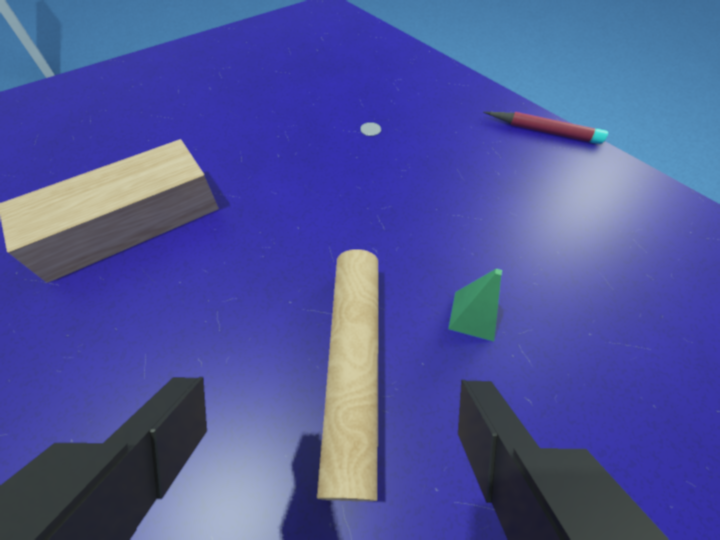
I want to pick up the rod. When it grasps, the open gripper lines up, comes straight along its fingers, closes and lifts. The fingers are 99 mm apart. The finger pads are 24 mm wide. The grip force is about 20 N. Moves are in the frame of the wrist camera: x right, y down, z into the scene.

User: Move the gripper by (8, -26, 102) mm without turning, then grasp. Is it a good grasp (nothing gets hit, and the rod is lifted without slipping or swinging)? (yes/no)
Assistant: no

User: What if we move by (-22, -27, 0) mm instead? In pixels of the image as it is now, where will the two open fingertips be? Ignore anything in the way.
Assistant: (149, 334) and (402, 337)

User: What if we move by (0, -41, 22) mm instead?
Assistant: (226, 295) and (445, 297)

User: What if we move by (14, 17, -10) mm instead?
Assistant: (232, 460) and (504, 463)

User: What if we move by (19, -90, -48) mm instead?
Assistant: (201, 126) and (577, 131)

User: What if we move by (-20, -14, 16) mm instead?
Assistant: (174, 357) and (402, 360)

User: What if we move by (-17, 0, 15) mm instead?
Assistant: (181, 391) and (410, 393)

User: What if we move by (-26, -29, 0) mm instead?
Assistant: (139, 330) and (393, 333)
